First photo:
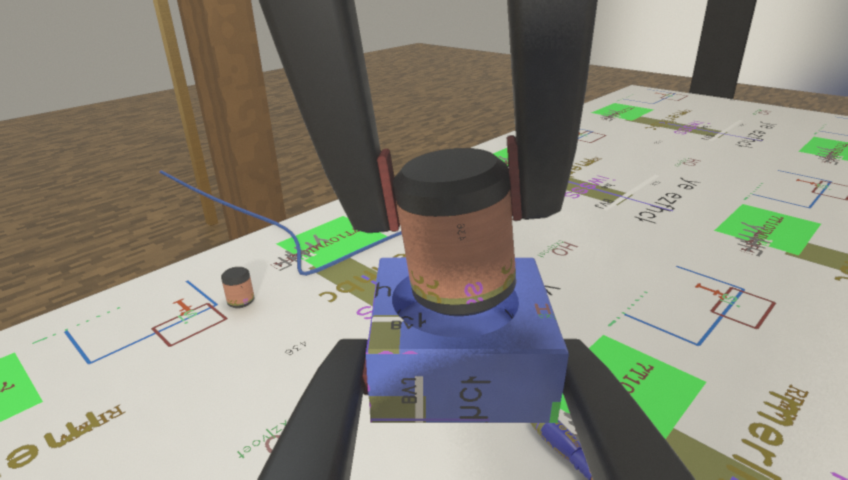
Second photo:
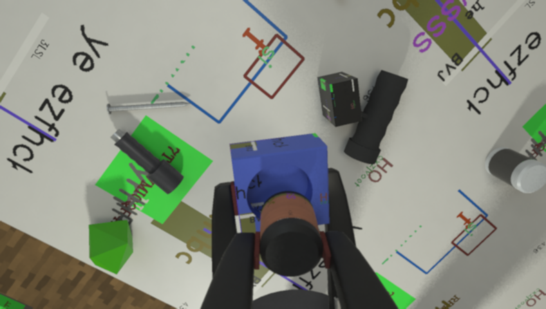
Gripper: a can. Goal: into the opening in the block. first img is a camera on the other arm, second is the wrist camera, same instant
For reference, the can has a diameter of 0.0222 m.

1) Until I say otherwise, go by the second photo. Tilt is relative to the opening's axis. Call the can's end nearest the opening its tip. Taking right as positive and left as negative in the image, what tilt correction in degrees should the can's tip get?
-7°

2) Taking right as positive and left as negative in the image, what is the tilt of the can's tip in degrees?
7°

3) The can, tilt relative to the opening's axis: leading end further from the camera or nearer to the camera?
Further

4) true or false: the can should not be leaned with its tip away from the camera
true

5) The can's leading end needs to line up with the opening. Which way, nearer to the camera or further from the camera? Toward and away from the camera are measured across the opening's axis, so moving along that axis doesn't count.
Nearer

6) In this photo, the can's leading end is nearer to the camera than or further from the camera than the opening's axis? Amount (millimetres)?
6 mm further

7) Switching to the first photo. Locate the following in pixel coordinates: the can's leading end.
[464, 291]

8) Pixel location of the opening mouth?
[455, 297]

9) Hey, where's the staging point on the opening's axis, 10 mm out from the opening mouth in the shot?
[456, 259]

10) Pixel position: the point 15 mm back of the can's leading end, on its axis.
[456, 229]

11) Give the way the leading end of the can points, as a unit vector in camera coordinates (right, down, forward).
[0.14, 0.88, 0.45]

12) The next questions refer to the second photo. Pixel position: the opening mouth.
[280, 194]

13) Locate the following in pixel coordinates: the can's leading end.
[287, 212]

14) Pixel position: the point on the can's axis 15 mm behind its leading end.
[289, 232]

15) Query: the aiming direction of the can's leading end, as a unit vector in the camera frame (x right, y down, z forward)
[-0.02, -0.34, 0.94]

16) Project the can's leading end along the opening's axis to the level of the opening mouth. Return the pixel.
[284, 206]

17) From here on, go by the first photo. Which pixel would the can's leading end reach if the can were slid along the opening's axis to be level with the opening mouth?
[463, 312]

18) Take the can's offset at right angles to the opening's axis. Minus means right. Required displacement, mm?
2 mm

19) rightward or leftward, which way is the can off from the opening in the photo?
rightward
